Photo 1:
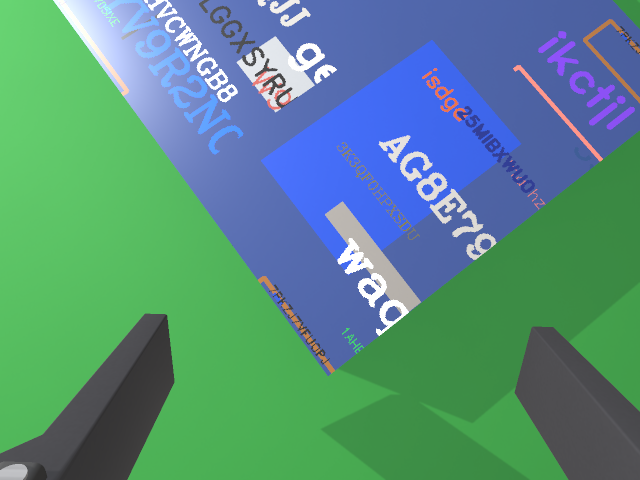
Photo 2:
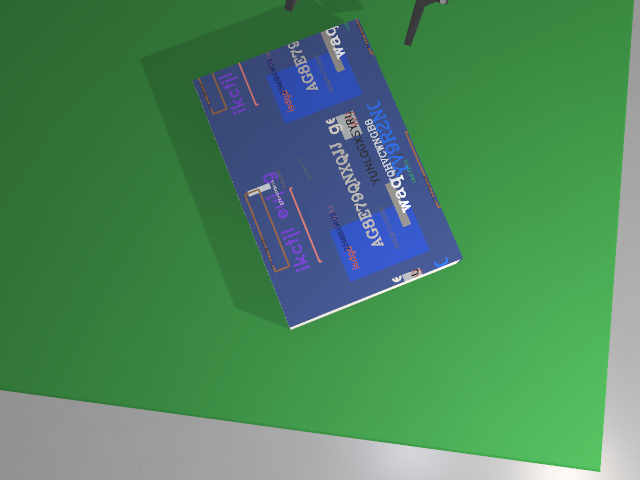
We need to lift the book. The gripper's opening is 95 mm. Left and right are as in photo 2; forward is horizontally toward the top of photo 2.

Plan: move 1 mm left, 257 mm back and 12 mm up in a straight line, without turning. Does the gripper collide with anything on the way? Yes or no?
No
